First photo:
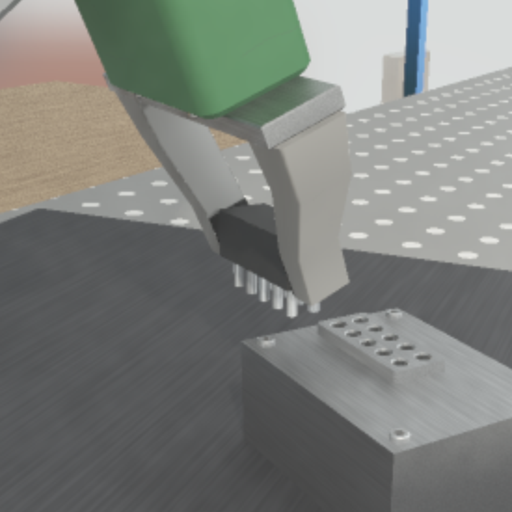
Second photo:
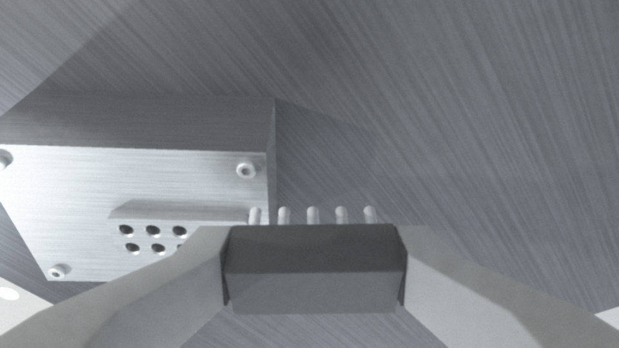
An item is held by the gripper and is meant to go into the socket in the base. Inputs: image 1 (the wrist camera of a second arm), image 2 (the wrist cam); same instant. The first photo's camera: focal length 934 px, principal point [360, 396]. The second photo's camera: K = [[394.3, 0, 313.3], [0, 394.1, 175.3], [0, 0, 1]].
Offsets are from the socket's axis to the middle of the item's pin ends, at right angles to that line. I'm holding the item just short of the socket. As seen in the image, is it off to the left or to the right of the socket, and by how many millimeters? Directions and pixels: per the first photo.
To the left, 32.0 mm

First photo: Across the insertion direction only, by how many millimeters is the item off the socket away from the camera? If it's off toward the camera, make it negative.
+27.4 mm

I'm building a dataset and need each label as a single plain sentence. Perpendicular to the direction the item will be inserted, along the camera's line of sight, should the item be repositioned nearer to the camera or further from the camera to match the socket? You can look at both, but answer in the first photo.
It should be repositioned nearer to the camera.

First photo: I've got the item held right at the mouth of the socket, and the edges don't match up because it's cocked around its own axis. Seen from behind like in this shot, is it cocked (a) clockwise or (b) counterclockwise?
b

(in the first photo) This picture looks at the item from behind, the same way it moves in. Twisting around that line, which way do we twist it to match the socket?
Clockwise.
